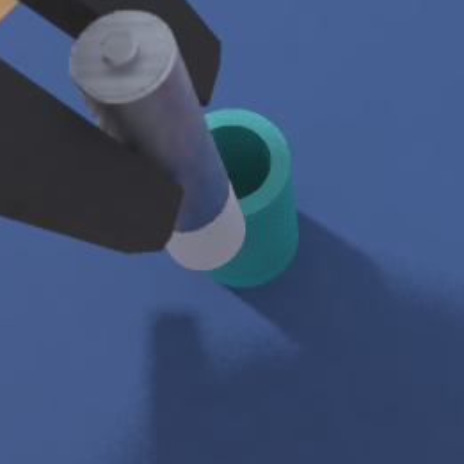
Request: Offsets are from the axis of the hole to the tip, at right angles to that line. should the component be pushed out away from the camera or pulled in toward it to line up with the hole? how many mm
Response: pushed out away from the camera, 9.8 mm
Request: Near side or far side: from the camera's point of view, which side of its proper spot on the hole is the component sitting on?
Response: Near side
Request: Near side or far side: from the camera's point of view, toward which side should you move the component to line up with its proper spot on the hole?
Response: Far side
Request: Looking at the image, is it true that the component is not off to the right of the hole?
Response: Yes
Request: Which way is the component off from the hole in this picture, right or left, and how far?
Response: Left, 5.2 mm
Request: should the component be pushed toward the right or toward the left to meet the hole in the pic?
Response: toward the right
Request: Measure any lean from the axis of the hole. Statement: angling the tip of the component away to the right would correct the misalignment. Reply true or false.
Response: false
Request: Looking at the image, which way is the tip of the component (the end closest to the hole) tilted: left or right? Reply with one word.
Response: right
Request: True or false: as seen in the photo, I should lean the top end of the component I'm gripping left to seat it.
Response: False
